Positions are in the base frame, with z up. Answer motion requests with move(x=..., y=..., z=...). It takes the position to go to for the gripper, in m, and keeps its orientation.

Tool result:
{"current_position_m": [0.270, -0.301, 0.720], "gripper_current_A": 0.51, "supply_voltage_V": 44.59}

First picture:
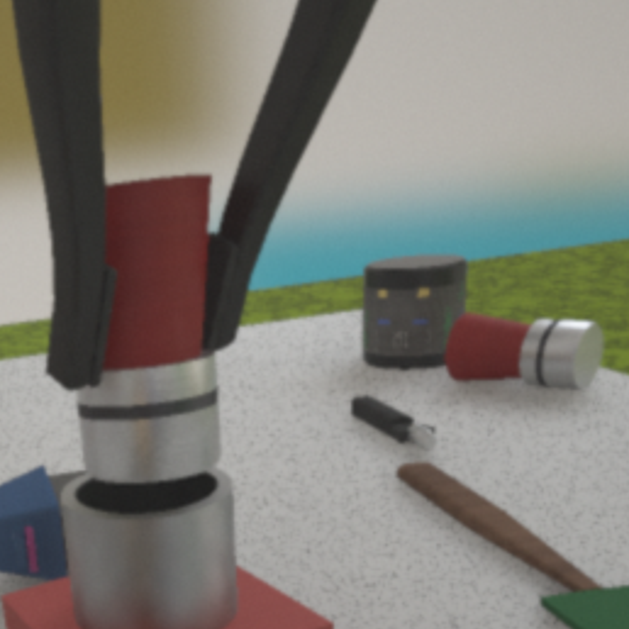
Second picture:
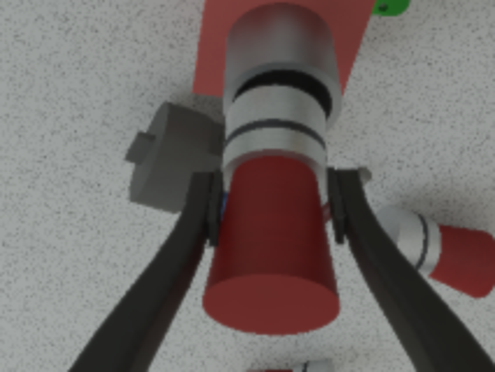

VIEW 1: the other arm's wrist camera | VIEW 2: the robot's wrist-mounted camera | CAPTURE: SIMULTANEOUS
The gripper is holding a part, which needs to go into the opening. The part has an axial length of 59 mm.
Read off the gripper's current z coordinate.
0.720 m
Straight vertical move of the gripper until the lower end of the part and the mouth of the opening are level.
move(x=0.270, y=-0.301, z=0.715)
